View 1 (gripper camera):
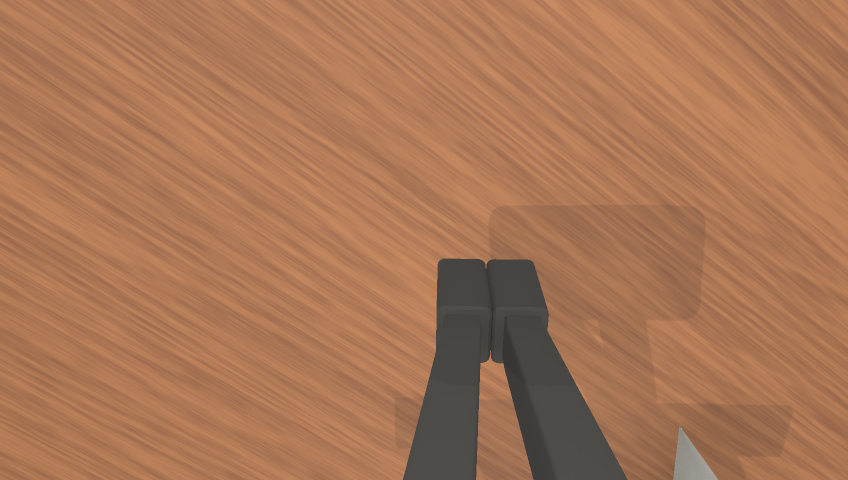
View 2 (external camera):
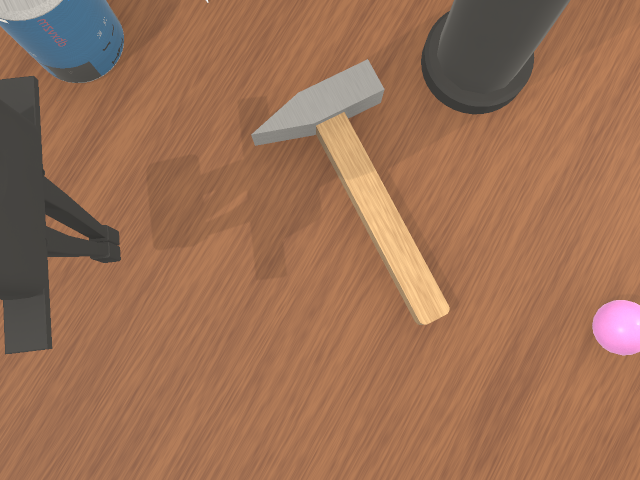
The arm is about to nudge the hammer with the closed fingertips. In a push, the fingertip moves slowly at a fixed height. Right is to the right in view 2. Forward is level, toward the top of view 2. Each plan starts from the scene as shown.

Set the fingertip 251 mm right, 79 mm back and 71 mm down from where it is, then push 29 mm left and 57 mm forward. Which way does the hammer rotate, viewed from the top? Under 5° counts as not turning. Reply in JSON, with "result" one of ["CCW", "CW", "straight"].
{"result": "straight"}

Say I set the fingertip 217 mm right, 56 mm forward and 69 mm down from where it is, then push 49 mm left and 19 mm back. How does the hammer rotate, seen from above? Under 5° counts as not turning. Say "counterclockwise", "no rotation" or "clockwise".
clockwise

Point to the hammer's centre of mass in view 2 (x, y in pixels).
(331, 115)

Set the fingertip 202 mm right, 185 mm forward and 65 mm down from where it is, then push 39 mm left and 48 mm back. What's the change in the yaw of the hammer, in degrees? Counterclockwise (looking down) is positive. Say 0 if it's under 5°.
0

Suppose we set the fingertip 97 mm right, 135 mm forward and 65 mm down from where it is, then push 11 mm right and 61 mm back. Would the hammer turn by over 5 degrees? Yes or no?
Yes

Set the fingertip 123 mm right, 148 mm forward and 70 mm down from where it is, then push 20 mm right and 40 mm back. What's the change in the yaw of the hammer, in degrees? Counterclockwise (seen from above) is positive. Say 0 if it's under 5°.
24
